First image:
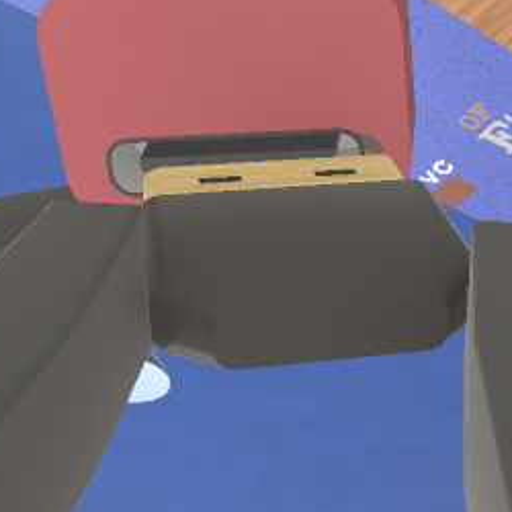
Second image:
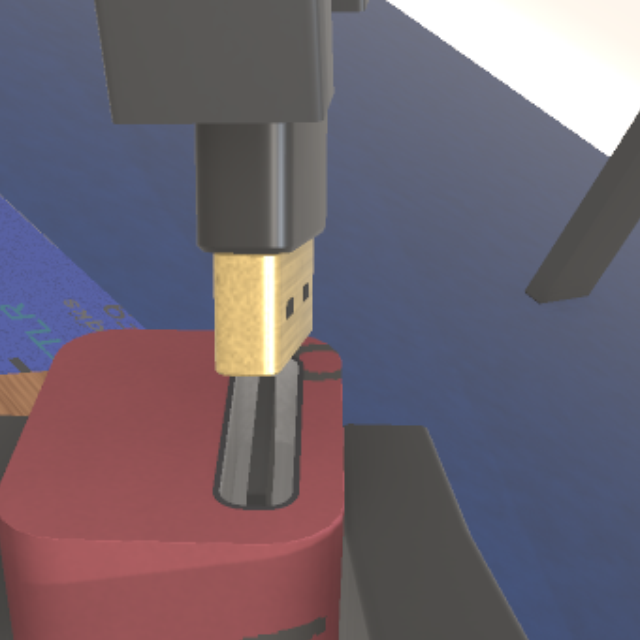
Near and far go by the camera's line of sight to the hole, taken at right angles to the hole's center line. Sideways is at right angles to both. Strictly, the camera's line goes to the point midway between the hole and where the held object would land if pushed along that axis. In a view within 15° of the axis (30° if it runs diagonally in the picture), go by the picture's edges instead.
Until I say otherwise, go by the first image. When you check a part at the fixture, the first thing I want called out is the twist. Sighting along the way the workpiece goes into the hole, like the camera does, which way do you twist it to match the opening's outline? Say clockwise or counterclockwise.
counterclockwise

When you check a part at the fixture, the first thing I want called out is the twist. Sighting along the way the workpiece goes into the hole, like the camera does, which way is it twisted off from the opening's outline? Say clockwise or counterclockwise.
clockwise

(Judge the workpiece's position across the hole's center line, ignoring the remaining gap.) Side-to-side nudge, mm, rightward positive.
-5 mm

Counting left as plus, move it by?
5 mm

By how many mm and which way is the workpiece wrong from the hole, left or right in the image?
5 mm right

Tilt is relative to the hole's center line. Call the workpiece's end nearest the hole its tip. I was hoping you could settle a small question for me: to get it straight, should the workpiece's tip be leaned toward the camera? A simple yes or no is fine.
Yes

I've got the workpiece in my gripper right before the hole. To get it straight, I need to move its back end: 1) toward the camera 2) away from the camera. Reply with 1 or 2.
2

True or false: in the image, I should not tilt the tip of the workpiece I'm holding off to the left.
True

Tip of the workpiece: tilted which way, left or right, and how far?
15° to the left
